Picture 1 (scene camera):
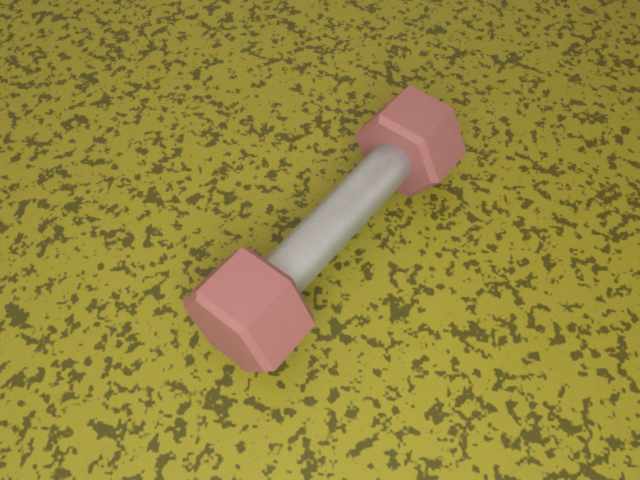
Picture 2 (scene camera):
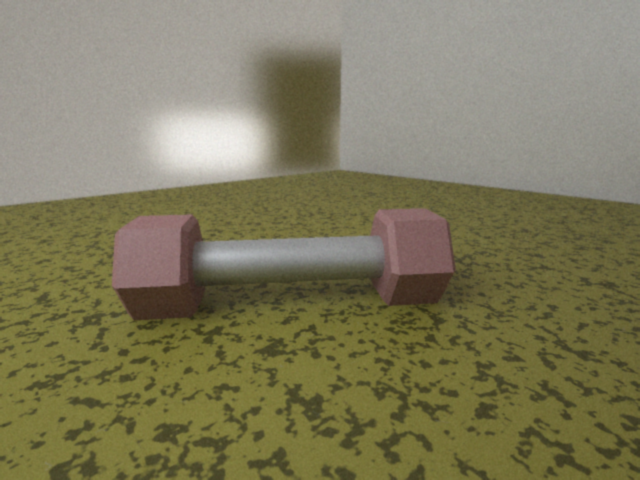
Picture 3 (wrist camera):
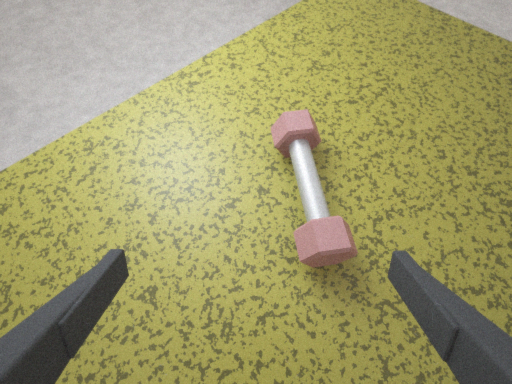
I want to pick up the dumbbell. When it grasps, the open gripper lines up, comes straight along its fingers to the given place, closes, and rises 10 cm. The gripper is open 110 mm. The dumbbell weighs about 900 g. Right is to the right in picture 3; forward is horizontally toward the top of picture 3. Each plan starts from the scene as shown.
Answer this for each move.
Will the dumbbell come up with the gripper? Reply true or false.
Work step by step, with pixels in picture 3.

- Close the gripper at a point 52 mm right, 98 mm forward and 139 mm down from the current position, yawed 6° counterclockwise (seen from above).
Open fingertips: (254, 207) and (360, 197)
Their height above the table: 24 mm
Way in: clear.
The fingers overlap it by 45 mm from their tips.
They meet a corner or a slope.
That's too steep for friction to hold.
Answer: false

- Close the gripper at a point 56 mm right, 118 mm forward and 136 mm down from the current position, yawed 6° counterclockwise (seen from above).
Open fingertips: (258, 188) and (361, 179)
Their height above the table: 27 mm
Way in: clear.
The fingers overlap it by 20 mm from their tips.
Width at the pads: 23 mm
Once gripped, the pads press on it head-on.
Weight: about 900 g
Center of mass: (308, 182)
The pads can hold that.
Answer: true
